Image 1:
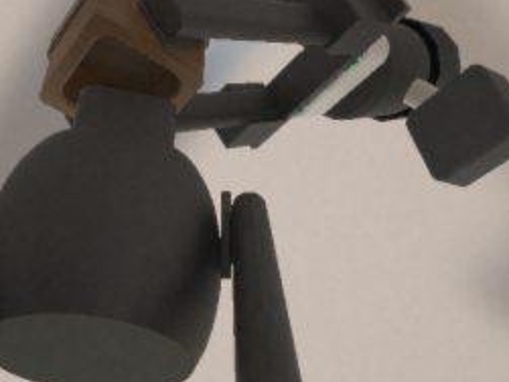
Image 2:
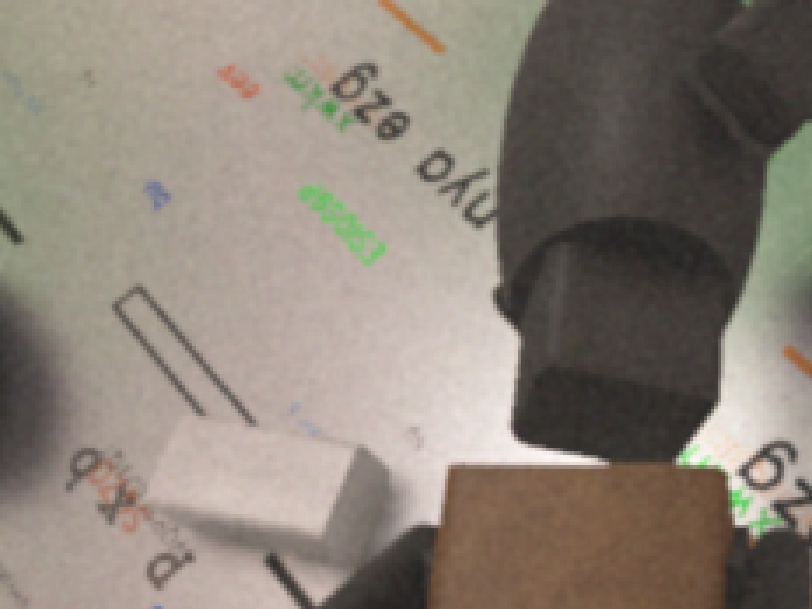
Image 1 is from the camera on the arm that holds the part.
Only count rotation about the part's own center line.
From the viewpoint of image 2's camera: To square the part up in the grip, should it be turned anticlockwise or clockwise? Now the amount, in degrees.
clockwise, 14 deg

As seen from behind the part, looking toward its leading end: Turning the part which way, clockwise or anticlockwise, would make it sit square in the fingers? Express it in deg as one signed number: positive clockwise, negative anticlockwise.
-14

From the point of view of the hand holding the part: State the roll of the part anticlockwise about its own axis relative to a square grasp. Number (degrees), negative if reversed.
-14

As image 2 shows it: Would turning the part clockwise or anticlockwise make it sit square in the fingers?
clockwise
